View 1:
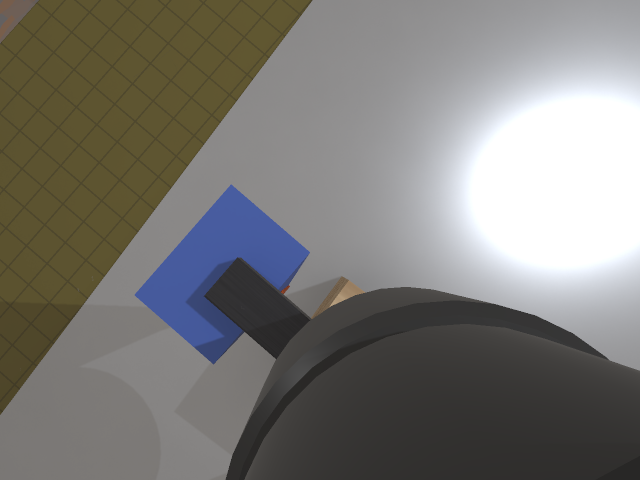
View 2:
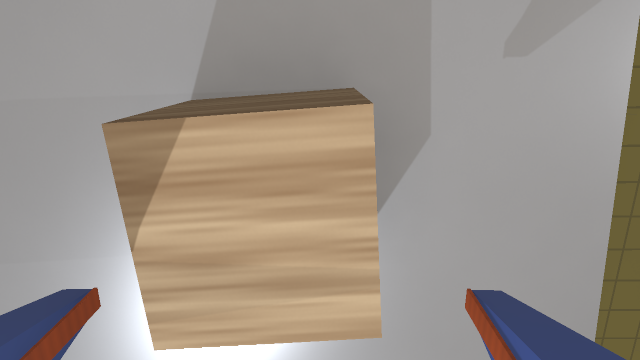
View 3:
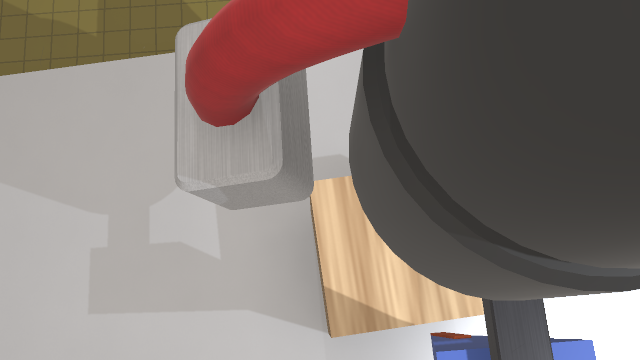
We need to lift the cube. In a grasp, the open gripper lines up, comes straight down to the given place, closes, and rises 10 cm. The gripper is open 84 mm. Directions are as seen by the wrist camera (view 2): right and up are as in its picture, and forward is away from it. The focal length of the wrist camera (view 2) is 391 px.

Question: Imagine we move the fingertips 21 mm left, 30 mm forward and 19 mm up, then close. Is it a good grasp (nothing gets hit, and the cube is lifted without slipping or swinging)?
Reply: No.

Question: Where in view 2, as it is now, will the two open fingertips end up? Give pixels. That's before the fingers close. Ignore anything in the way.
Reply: (86, 204) and (359, 204)

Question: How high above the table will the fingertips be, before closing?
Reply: 39 mm
